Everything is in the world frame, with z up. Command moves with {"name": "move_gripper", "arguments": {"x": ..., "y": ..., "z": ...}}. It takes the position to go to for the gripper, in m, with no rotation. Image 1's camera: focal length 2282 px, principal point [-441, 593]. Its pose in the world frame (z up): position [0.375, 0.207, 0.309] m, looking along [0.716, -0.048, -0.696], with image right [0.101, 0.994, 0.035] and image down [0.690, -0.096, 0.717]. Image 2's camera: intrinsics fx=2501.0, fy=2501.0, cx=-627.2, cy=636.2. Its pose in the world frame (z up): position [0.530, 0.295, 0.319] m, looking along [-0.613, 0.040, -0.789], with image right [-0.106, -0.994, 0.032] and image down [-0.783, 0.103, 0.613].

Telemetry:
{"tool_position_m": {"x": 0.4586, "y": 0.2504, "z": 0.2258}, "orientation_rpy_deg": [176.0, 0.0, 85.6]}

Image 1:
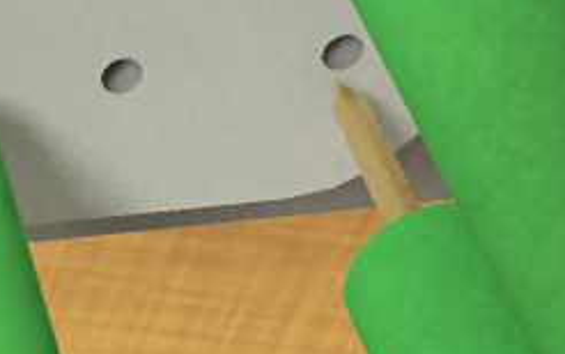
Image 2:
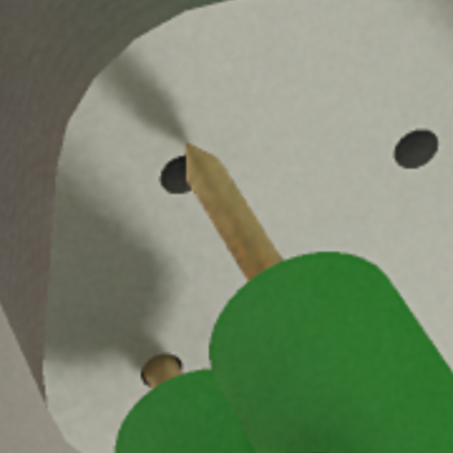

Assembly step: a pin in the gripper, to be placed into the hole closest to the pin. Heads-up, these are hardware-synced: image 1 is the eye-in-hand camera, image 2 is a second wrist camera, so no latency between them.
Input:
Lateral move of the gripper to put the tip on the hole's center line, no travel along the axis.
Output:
{"name": "move_gripper", "arguments": {"x": 0.4566, "y": 0.2505, "z": 0.2258}}

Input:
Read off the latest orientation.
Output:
[176.0, 0.0, 85.6]
